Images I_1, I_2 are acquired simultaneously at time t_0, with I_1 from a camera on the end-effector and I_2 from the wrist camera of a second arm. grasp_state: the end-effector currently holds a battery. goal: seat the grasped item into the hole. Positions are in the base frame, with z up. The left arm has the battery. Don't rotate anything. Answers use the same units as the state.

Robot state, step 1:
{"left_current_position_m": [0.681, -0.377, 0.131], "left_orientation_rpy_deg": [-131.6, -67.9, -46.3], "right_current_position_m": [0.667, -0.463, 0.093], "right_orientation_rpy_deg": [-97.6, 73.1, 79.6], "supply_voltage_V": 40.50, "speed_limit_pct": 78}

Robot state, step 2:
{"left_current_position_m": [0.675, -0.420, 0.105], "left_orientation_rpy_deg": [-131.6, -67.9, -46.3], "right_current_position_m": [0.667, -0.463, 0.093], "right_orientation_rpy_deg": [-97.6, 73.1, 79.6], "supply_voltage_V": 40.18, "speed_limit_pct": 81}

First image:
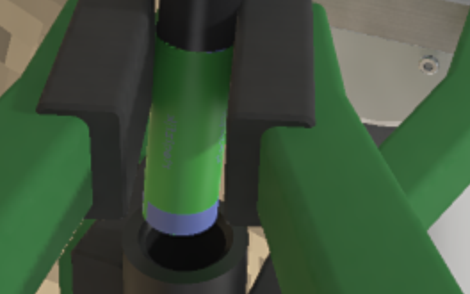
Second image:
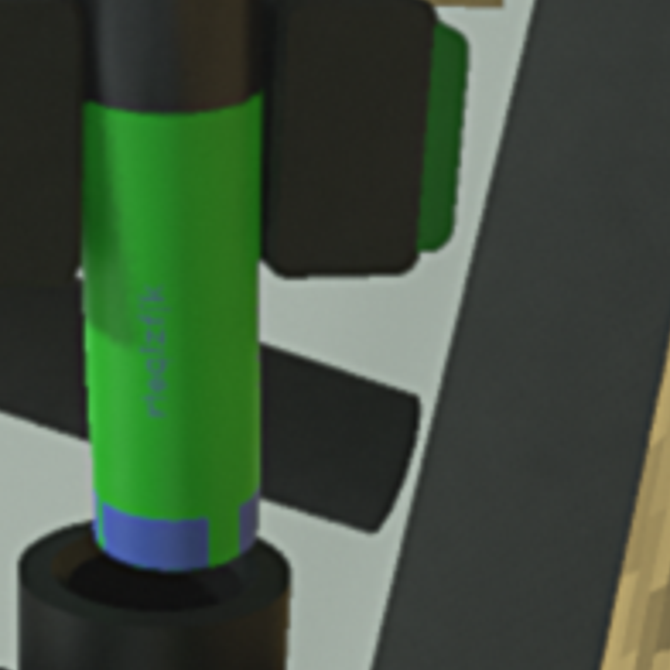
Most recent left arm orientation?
[-131.6, -67.9, -46.3]

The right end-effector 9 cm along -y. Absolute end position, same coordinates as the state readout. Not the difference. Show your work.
Now at [0.667, -0.463, 0.093]
Move by [0.000, -0.090, 0.000]
x: 0.667 + 0.000 = 0.667
y: -0.463 - 0.090 = -0.553
z: 0.093 + 0.000 = 0.093
=> [0.667, -0.553, 0.093]
